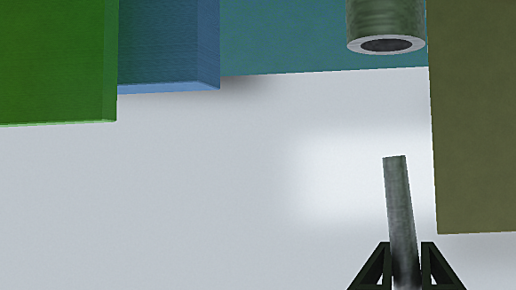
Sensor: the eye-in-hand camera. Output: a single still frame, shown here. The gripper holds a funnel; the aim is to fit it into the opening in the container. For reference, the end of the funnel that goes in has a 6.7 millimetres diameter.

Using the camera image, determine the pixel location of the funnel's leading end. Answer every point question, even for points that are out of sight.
[393, 156]
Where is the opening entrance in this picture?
[386, 45]
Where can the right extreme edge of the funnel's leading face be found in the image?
[405, 155]
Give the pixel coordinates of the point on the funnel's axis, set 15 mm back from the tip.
[401, 222]
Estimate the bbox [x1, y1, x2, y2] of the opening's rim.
[360, 38, 412, 51]
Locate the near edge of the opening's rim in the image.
[386, 38]
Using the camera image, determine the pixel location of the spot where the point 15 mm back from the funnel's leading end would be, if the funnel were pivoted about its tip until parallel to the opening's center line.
[396, 223]
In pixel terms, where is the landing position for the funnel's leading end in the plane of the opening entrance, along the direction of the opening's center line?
[389, 45]
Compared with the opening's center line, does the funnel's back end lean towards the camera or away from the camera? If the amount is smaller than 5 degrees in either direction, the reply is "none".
none
